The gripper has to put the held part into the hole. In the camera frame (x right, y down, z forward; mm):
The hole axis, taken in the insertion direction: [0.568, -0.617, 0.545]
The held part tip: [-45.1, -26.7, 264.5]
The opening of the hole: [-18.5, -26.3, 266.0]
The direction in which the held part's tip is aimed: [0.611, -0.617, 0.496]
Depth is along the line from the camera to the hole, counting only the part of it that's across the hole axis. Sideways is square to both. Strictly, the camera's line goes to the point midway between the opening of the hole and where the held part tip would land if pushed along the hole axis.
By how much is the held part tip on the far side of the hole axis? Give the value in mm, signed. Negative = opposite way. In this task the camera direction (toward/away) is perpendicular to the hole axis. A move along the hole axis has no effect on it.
11.8

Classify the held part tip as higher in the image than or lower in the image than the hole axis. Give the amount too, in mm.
18.0 mm higher

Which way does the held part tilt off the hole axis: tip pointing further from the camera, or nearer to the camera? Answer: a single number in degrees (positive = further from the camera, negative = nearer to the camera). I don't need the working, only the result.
-4
